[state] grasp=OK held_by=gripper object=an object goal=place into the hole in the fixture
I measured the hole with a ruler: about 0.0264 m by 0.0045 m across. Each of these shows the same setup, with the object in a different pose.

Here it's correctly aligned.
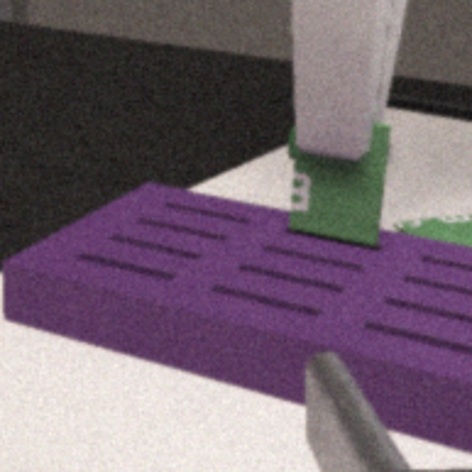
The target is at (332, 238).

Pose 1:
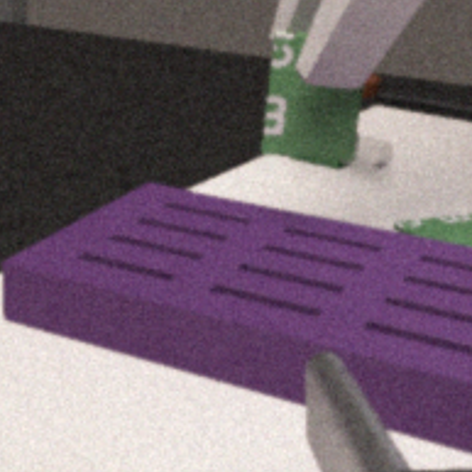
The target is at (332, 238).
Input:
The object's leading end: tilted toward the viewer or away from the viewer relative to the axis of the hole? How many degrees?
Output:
away, 1 deg
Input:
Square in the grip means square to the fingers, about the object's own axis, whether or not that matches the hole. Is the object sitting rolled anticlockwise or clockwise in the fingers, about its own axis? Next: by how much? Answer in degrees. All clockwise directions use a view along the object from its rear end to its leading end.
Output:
clockwise, 22 deg
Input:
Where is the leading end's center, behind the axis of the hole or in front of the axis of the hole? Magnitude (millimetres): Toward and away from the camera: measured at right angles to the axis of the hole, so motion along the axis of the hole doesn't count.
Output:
behind, 4.2 mm
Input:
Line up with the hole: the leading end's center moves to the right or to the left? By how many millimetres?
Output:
right, 8.6 mm
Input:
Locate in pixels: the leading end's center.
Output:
(306, 156)
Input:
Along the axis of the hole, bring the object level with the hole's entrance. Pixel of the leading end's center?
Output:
(300, 229)
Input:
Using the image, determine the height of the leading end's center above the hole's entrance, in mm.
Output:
20.6 mm

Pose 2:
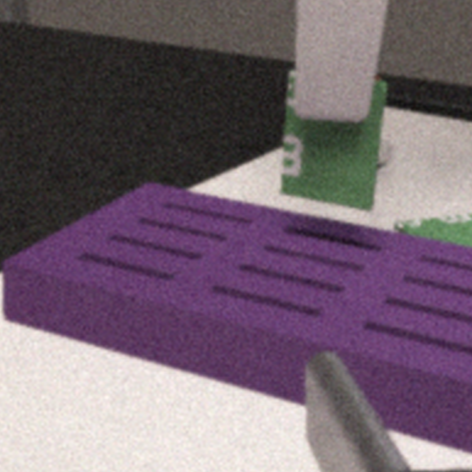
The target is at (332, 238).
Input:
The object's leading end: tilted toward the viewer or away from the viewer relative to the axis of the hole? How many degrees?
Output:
0 deg
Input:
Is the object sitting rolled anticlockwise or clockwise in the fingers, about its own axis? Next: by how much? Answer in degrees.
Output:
clockwise, 21 deg
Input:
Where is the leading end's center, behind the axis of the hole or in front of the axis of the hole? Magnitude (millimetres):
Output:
in front, 8.7 mm
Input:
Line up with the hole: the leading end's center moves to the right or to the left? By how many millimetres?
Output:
right, 2.6 mm
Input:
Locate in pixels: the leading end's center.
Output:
(325, 201)
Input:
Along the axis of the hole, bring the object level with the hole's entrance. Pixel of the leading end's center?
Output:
(321, 249)
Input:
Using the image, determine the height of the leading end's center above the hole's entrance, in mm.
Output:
13.0 mm

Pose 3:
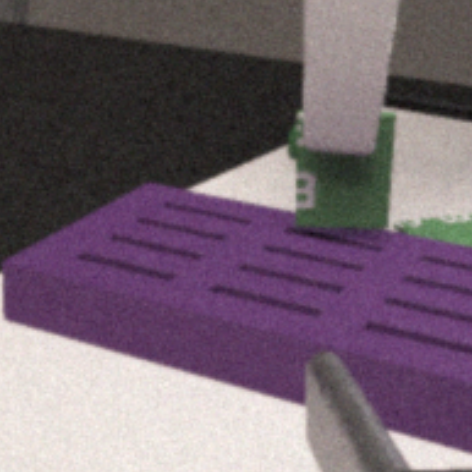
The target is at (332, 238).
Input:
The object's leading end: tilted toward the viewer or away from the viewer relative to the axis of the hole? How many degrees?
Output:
away, 8 deg
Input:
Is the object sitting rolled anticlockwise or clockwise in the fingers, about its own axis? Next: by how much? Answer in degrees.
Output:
anticlockwise, 6 deg
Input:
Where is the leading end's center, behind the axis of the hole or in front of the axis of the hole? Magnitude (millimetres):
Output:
in front, 0.2 mm
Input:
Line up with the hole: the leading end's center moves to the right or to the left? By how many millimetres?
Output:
left, 2.0 mm
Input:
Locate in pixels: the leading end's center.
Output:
(341, 226)
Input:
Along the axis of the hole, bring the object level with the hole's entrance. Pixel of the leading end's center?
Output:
(340, 239)
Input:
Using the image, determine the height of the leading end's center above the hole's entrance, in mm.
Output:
3.6 mm

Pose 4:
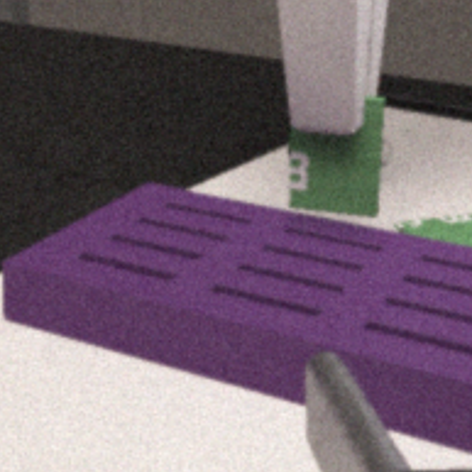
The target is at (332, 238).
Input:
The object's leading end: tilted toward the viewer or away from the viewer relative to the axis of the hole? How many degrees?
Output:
toward, 1 deg
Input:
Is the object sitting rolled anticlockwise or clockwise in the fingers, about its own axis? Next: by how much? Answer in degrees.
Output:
anticlockwise, 5 deg
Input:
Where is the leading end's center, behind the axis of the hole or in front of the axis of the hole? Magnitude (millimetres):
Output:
behind, 7.6 mm
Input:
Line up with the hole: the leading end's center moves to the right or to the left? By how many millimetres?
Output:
right, 0.5 mm
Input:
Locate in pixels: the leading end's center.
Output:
(333, 211)
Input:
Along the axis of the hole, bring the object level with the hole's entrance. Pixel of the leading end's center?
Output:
(331, 228)
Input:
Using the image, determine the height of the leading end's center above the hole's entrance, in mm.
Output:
4.7 mm

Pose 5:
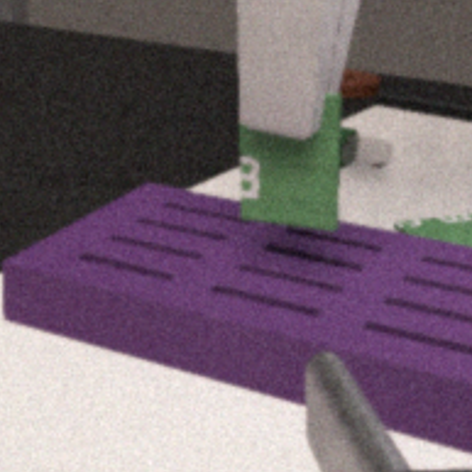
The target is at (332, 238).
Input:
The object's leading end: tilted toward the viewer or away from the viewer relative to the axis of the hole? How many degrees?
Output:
toward, 2 deg
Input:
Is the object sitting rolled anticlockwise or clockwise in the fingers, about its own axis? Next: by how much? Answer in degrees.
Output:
0 deg
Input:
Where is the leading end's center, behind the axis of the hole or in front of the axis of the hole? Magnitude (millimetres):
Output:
in front, 26.6 mm
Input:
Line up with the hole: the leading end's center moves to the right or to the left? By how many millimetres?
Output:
right, 11.2 mm
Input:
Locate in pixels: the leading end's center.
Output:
(288, 224)
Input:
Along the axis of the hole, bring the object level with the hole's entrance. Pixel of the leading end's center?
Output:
(284, 273)
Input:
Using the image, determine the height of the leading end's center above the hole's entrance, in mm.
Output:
12.7 mm

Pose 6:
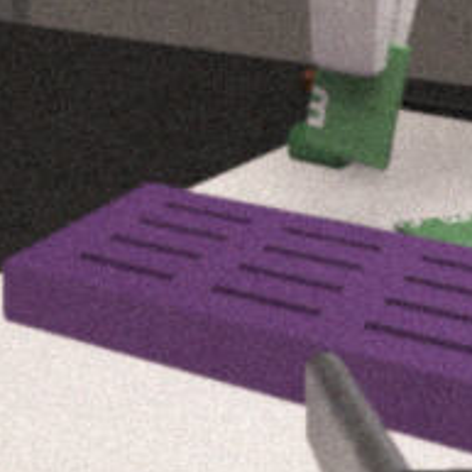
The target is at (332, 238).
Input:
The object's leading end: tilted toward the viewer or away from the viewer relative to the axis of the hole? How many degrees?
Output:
away, 5 deg
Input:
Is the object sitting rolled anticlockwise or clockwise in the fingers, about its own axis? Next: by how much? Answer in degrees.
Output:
0 deg
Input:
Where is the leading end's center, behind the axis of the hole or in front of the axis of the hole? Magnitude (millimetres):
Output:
behind, 3.3 mm
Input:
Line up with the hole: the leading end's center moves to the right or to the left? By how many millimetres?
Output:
left, 1.1 mm
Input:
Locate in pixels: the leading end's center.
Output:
(344, 155)
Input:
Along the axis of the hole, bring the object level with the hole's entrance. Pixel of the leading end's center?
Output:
(337, 234)
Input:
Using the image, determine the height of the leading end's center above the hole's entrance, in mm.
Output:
21.9 mm
